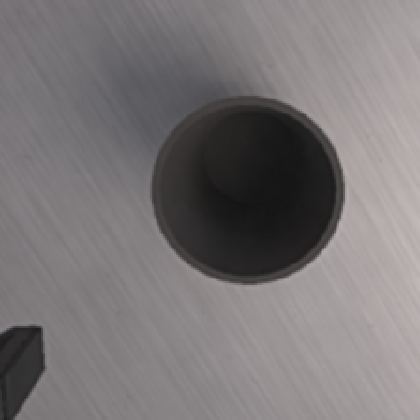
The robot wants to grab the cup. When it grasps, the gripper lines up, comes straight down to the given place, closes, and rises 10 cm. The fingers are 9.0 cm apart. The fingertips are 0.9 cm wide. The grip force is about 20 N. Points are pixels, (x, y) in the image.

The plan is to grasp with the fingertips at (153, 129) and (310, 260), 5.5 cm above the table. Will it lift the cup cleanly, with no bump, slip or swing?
Yes
